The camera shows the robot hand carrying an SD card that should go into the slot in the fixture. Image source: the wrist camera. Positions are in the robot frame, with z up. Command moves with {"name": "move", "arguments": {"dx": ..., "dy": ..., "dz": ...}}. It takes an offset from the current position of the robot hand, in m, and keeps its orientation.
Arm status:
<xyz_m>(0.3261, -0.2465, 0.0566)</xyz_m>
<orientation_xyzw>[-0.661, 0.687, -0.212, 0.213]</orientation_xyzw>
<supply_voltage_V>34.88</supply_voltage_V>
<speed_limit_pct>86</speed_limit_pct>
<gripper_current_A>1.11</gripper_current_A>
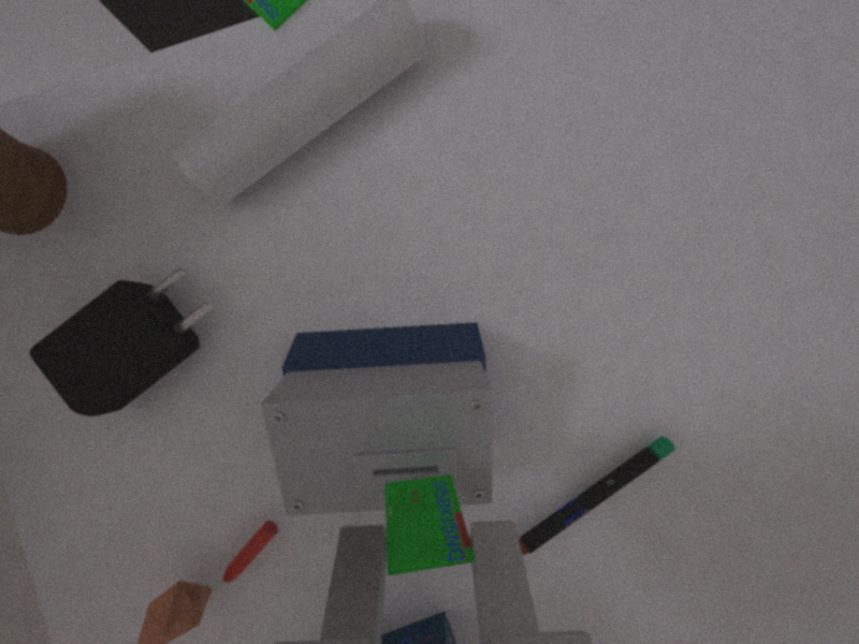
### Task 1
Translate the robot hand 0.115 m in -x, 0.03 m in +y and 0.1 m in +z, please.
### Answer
{"name": "move", "arguments": {"dx": -0.1150, "dy": 0.0300, "dz": 0.1000}}
